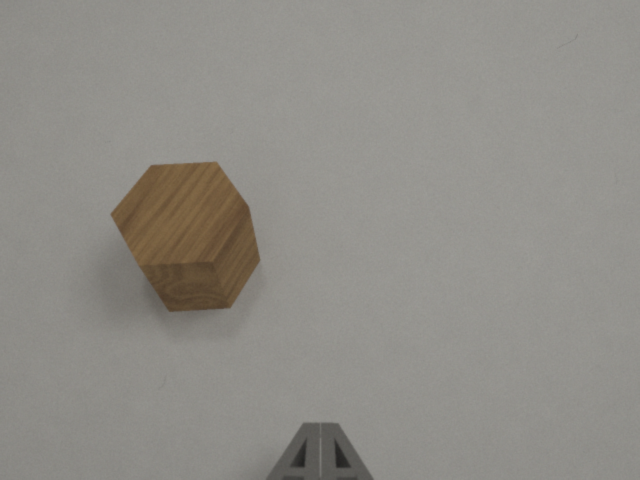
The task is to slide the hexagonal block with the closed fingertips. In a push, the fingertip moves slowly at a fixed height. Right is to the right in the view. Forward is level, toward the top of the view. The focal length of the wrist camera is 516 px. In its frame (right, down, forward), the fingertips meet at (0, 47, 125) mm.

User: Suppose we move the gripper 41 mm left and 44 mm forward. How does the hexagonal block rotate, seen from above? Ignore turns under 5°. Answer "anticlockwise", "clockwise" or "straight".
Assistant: clockwise
